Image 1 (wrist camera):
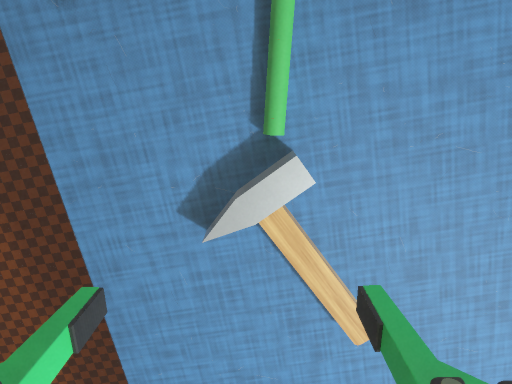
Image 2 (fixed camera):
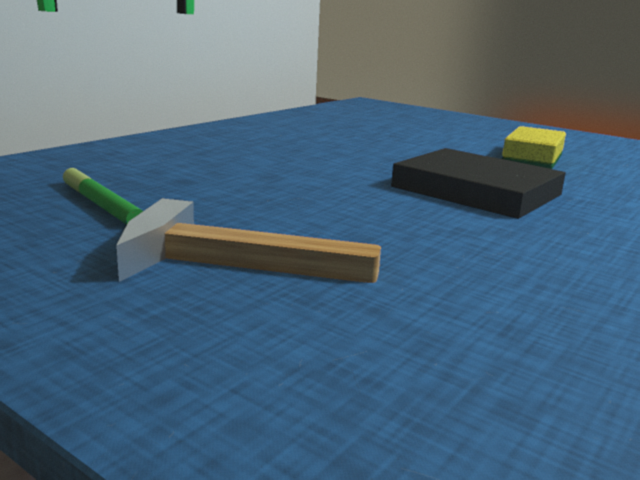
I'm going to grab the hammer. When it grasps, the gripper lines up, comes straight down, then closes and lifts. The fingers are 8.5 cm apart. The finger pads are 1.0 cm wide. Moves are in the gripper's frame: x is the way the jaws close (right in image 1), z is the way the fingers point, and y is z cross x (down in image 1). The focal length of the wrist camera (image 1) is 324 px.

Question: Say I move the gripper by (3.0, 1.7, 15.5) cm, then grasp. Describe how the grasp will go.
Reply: A finger hits the hammer on the way in.

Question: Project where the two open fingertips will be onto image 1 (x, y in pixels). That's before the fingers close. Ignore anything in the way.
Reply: (231, 203) and (336, 202)
